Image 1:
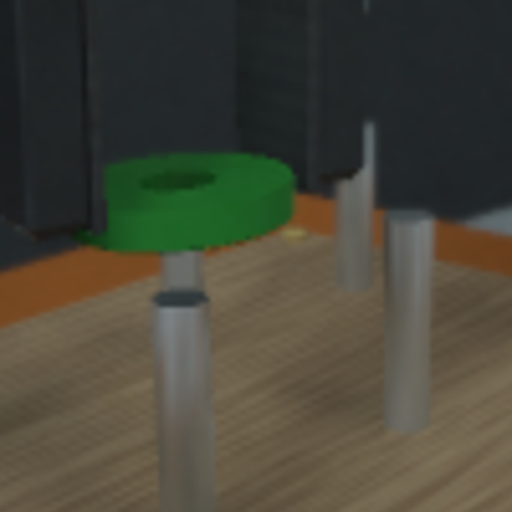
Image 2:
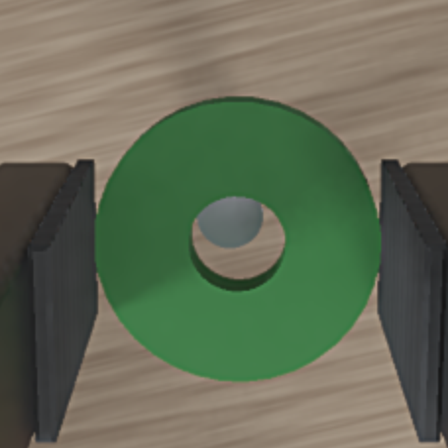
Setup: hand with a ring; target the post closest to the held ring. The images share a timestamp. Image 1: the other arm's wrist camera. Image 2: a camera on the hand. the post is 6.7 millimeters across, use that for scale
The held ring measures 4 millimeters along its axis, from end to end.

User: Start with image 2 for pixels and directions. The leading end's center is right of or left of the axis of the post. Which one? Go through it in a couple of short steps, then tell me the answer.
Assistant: Leading end at (238, 233), post at (230, 216)
Gap along the axis ≈ 9.0 mm
Pushed straight on, it lands at (238, 211)
Its miss has a component of 8.7 px right
Scale that way ≈ 10.01 px/mm
Offset = 8.7 / 10.01 = 0.9 mm
Answer: Right
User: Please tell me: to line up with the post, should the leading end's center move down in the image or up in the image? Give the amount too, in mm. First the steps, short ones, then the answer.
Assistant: Leading end at (238, 233), post at (230, 216)
Gap along the axis ≈ 9.0 mm
Pushed straight on, it lands at (238, 211)
Its miss has a component of 5.2 px up in the image
Scale that way ≈ 9.75 px/mm
Offset = 5.2 / 9.75 = 0.5 mm
Answer: 0.5 mm down
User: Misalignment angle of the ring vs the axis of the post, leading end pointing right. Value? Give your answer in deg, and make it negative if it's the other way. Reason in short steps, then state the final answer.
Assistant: Leading end at (238, 233)
10 mm back along its center line: (234, 259)
If it were straight, that would be at (239, 262)
The difference has a component of 4.9 px left
At about 11.74 px/mm, that's 4.9 / 11.74 = 0.4 mm
Its tail end leans asin(0.4 / 10) = 2° that way, so its leading end points right
Answer: 2
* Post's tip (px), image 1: (179, 298)
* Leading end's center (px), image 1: (180, 219)
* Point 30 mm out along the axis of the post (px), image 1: (168, 33)
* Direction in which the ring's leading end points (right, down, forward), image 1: [0.06, 0.96, 0.27]
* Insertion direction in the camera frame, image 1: [0.02, 0.97, 0.26]
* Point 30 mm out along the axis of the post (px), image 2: (227, 307)
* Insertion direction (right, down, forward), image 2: [0.00, -0.19, 0.98]
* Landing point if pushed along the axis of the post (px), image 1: (183, 295)
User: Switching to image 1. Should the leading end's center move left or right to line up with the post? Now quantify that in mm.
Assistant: 0.5 mm left
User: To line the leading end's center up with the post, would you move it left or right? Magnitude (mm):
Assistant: 0.5 mm left
